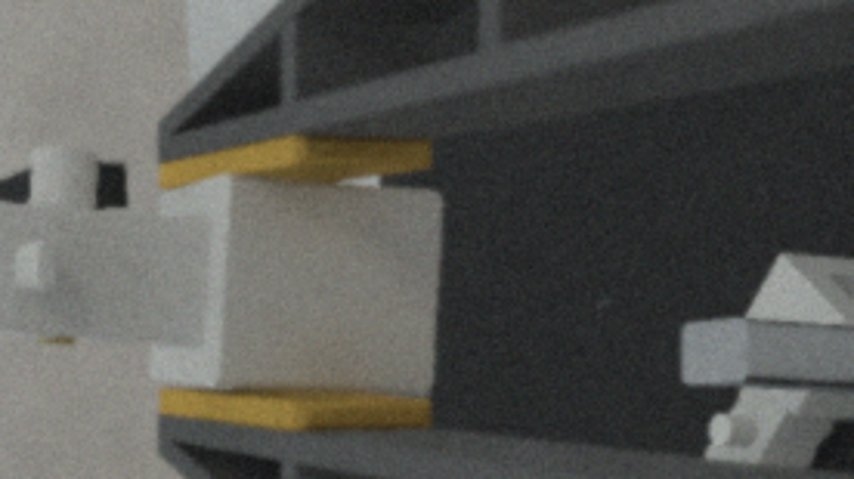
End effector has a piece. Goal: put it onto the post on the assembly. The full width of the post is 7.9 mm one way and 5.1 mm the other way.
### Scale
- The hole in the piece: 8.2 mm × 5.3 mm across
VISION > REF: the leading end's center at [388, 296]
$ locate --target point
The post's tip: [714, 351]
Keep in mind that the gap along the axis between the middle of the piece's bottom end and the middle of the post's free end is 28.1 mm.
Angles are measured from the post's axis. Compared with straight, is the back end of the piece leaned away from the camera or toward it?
Away from the camera
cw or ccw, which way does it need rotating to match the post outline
ccw
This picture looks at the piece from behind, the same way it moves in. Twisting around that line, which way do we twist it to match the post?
Counterclockwise.
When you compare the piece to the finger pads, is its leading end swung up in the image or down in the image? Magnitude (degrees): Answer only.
down, 3.7°
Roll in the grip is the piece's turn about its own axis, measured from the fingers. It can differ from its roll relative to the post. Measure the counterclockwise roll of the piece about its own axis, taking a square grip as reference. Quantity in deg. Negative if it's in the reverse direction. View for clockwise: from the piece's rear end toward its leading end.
0.4
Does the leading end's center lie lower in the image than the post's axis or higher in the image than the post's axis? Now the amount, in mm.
higher, 2.5 mm
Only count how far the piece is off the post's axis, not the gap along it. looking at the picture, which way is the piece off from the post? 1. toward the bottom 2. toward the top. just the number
2
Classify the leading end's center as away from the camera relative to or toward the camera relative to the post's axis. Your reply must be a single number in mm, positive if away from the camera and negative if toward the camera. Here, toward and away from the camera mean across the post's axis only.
2.7
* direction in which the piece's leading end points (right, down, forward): [0.98, 0.07, 0.17]
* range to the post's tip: 15.2 cm
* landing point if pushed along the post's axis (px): [694, 319]
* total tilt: 4.7°
